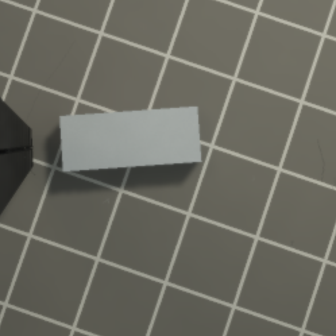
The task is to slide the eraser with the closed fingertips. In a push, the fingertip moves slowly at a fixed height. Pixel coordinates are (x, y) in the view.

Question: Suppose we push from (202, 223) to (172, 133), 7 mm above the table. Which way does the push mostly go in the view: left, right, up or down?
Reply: up

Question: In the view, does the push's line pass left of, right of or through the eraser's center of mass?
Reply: Right of it

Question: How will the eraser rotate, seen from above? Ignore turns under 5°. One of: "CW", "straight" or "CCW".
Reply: CCW
